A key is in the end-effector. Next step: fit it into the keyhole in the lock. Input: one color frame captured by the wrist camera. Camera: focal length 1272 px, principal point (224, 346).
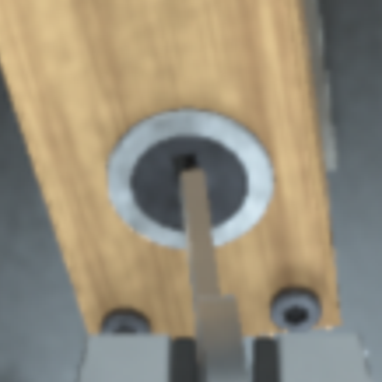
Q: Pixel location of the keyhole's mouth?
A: (189, 185)

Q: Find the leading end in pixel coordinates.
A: (191, 186)

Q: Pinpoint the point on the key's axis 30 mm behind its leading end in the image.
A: (214, 367)

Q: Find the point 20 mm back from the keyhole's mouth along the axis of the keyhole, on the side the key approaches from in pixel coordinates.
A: (185, 294)

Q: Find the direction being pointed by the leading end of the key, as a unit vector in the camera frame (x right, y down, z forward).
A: [-0.09, -0.66, 0.74]

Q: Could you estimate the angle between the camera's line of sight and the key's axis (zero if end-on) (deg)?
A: 35°

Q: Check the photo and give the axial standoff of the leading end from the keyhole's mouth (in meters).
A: 0.0071 m

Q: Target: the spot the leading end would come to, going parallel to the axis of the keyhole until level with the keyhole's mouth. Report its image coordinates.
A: (192, 150)

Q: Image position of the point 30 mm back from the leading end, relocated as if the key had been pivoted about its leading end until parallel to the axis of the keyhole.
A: (185, 372)

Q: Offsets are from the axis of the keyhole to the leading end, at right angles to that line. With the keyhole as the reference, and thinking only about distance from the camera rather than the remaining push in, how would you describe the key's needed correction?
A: Further from the camera

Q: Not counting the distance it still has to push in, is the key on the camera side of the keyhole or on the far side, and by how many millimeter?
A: On the camera side, 4.9 mm.

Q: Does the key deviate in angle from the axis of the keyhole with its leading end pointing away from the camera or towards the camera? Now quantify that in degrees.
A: away, 1°

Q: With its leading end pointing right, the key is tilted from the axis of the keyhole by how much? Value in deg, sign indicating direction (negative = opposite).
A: -5

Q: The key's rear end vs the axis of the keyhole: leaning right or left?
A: right

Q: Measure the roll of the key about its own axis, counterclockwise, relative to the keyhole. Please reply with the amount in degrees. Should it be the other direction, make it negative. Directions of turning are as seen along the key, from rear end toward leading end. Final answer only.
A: -9

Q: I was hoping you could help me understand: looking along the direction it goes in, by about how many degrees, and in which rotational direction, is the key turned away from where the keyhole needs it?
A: 9° clockwise
